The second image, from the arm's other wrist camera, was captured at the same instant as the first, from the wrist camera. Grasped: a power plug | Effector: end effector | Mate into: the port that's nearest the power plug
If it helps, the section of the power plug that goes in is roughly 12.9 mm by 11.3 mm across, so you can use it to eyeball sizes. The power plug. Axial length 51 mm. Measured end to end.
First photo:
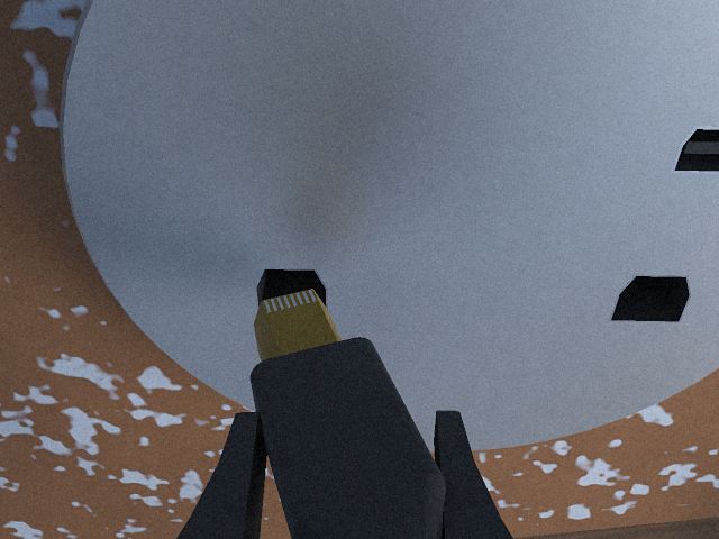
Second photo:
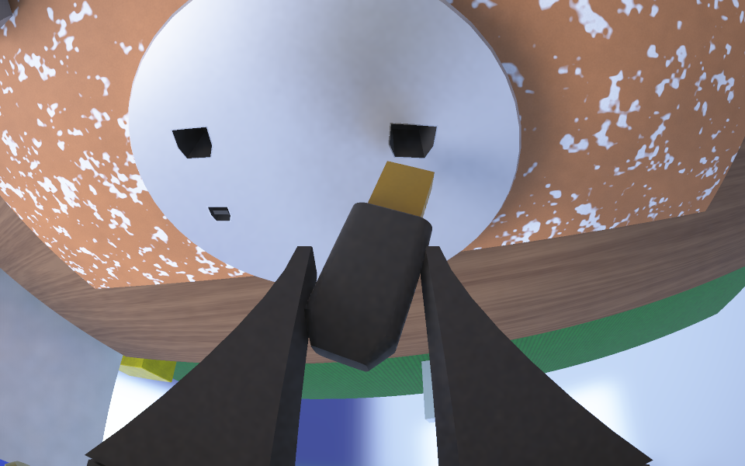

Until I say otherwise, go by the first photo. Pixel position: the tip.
(290, 319)

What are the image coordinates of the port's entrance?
(291, 292)

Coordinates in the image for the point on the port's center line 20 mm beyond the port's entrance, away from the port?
(280, 372)

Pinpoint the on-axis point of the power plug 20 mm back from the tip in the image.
(320, 396)

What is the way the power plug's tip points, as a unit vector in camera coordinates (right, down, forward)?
[-0.31, -0.53, 0.79]

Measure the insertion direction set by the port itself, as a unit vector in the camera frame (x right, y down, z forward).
[0.02, -0.65, 0.76]

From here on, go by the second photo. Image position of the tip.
(409, 180)

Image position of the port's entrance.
(411, 141)

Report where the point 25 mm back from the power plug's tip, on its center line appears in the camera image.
(380, 255)

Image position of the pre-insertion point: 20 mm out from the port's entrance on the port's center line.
(419, 186)

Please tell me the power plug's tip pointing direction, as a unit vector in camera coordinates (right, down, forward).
[0.33, -0.78, 0.53]

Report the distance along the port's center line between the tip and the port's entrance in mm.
12 mm

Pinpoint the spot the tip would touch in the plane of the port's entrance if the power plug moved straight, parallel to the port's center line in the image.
(406, 154)

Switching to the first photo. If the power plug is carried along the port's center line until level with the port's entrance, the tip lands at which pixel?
(296, 273)

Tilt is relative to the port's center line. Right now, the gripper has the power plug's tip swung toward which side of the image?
Left

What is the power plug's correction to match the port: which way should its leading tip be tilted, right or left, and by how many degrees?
Right, 18 degrees

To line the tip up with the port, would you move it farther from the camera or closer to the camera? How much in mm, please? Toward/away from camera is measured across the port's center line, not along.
5 mm farther

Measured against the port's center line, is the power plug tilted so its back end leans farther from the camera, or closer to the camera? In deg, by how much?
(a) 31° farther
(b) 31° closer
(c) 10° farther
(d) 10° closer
d

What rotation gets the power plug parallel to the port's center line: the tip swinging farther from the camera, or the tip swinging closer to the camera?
closer

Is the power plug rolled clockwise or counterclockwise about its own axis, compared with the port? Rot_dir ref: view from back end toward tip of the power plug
counterclockwise

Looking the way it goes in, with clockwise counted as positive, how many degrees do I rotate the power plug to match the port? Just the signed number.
+2
